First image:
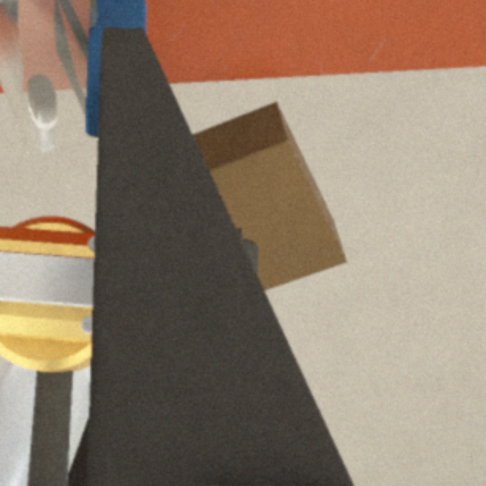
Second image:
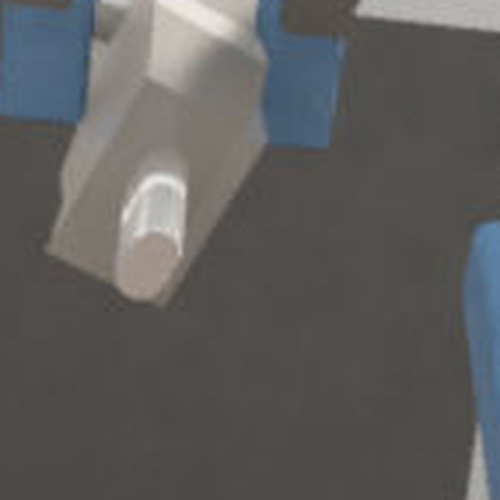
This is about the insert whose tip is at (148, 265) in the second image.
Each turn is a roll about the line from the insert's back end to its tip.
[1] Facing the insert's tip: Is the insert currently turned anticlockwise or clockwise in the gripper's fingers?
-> clockwise

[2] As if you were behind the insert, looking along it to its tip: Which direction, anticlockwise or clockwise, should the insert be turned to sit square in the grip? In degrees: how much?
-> 22.3° clockwise

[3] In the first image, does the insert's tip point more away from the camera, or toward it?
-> away

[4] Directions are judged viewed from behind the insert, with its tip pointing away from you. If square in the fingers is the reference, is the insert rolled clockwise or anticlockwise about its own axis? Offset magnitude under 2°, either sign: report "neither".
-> anticlockwise
